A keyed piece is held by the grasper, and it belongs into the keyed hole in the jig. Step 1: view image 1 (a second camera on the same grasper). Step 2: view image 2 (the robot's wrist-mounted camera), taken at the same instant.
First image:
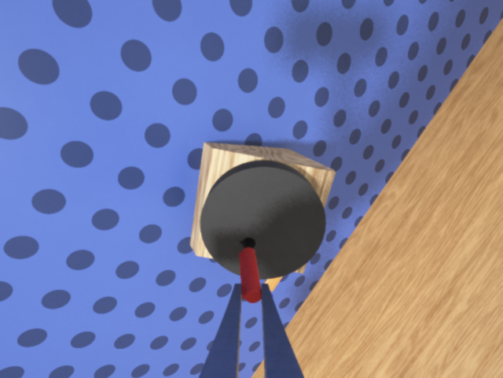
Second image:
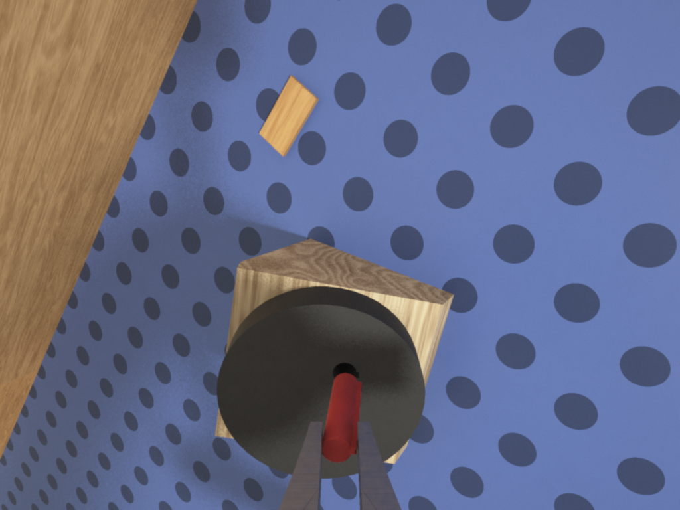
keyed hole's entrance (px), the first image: (248, 243)
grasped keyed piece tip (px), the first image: (248, 252)
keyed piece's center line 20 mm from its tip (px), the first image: (250, 273)
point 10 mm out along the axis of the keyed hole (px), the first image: (248, 251)
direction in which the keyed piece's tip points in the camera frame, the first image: [-0.09, -0.41, 0.91]
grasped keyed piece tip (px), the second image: (345, 383)
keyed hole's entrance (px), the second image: (344, 372)
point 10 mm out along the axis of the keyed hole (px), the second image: (344, 387)
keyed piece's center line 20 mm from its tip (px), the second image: (341, 414)
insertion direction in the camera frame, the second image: [0.00, -0.35, 0.94]
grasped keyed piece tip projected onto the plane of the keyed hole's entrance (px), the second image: (345, 369)
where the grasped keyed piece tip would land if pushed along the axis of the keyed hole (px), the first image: (248, 245)
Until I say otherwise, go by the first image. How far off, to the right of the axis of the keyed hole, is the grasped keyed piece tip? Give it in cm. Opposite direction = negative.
-0.03
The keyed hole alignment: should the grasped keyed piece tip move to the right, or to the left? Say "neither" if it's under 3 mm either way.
neither
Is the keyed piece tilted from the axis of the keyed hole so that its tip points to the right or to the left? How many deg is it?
5 deg left
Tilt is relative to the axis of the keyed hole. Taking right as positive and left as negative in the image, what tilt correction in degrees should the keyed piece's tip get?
5°
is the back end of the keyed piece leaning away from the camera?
yes
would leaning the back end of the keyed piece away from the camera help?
no
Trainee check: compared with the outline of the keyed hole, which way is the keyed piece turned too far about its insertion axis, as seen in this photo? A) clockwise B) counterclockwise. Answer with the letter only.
B
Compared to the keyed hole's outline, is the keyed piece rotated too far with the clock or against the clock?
against
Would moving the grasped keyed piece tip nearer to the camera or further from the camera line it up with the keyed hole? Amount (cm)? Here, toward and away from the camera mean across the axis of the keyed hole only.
0.15 cm nearer
